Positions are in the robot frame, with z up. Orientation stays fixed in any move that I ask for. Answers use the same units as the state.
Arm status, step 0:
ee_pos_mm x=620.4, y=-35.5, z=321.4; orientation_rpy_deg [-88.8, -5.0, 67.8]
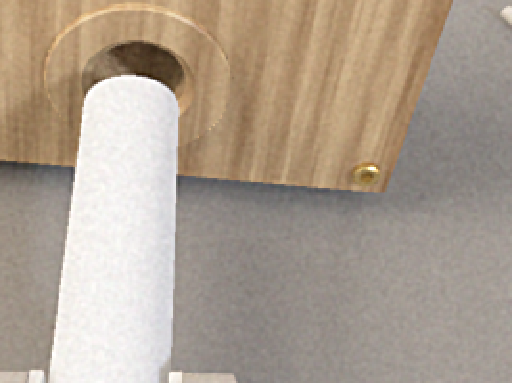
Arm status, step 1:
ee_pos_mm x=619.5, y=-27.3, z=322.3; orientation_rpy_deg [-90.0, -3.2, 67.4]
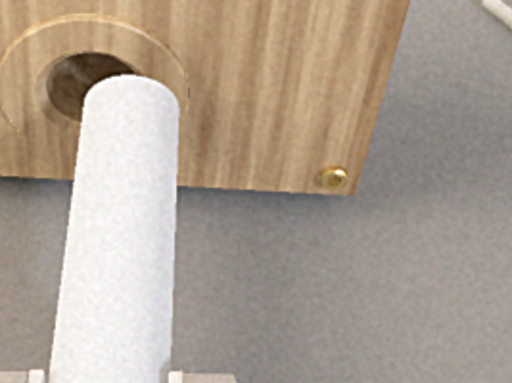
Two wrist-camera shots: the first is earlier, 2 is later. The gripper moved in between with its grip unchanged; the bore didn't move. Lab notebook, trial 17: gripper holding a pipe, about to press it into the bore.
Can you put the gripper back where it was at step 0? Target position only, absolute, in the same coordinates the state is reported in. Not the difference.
x=620.4, y=-35.5, z=321.4

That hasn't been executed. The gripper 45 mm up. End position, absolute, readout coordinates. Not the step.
x=619.5, y=-27.3, z=367.3

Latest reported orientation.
[-90.0, -3.2, 67.4]
